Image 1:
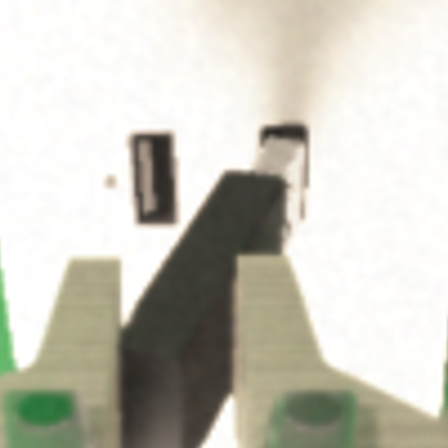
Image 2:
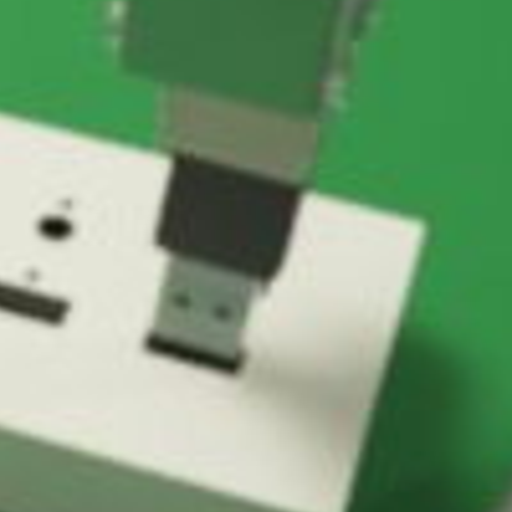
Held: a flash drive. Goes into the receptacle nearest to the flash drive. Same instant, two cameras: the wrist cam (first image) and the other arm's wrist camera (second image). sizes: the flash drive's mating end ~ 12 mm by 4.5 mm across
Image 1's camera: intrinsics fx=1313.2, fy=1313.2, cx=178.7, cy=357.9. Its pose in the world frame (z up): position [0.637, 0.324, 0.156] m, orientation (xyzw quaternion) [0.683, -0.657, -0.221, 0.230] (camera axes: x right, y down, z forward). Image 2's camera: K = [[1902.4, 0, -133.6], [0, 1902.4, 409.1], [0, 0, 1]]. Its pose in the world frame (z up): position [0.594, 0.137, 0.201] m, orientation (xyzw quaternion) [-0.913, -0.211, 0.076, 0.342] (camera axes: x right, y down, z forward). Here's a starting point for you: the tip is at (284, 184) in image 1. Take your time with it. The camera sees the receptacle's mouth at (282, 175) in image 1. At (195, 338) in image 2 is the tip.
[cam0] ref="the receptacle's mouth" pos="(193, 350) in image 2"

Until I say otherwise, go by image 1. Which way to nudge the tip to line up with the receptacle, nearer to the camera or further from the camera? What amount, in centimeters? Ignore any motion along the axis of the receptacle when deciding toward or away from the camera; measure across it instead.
0.00 cm
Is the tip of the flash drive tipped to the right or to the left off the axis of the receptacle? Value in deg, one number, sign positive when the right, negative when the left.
20
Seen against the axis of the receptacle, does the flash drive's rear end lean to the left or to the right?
left
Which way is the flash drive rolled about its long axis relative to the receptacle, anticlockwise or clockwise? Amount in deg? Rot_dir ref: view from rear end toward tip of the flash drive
2° clockwise
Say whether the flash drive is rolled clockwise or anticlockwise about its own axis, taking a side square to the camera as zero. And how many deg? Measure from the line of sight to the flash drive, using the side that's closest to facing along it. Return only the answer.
24° anticlockwise
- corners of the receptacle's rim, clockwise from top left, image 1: (262, 130), (303, 128), (302, 218), (263, 219)
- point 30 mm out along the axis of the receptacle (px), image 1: (301, 321)
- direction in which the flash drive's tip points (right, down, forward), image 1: [0.34, -0.57, 0.75]
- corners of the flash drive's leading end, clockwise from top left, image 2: (156, 318), (244, 345), (236, 359), (147, 332)
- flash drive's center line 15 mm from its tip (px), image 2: (222, 235)
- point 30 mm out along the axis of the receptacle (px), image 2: (227, 179)
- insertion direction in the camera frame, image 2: [-0.01, 0.66, 0.76]
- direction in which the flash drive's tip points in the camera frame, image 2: [-0.14, 0.85, 0.51]
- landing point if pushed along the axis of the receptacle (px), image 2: (193, 350)
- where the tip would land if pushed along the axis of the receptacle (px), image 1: (282, 175)
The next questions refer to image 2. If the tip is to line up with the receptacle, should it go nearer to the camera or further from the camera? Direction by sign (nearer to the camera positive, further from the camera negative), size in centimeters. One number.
0.00
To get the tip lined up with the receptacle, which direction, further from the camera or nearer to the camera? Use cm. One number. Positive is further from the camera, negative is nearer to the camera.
0.00
